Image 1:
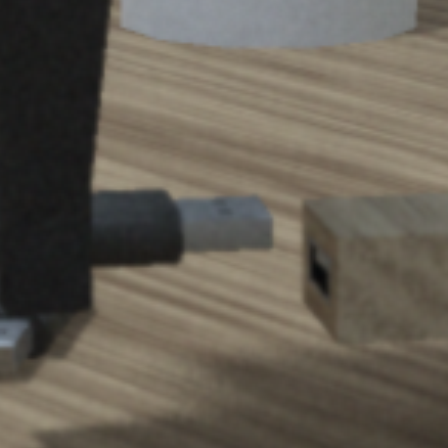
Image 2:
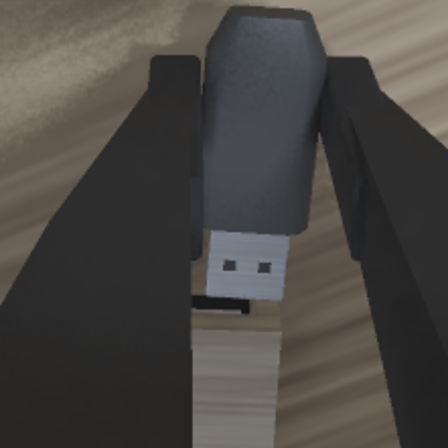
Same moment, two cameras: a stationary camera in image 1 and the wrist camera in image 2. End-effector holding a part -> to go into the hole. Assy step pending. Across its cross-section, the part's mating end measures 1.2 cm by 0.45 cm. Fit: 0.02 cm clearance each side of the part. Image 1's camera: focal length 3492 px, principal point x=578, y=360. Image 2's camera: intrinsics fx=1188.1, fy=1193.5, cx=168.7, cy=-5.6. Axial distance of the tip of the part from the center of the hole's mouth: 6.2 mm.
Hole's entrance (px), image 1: x=319, y=271
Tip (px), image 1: x=265, y=222
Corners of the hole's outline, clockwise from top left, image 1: x=309, y=241, x=330, y=264, x=330, y=301, x=309, y=277
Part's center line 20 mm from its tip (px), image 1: x=112, y=228
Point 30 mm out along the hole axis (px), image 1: x=90, y=283
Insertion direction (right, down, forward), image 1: [0.96, -0.06, 0.28]
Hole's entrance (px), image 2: x=211, y=304
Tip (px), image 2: x=243, y=291
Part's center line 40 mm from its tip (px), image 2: x=266, y=49
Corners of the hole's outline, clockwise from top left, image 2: x=172, y=294, x=249, y=297, x=250, y=314, x=172, y=311
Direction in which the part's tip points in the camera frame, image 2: [-0.07, 0.95, 0.31]
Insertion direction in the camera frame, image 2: [-0.03, 0.95, 0.31]
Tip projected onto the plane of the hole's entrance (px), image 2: x=241, y=326
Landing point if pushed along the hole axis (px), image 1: x=312, y=219

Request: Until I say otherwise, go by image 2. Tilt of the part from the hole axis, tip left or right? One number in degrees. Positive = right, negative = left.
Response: -1.9

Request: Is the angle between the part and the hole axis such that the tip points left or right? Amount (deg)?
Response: Left, 1.9°

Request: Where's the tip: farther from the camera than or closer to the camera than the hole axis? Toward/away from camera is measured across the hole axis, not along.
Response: Closer

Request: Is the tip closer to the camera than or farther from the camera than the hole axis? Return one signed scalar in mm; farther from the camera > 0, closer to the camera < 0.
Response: -5.5

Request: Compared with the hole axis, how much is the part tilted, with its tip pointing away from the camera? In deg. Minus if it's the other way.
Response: -0.2
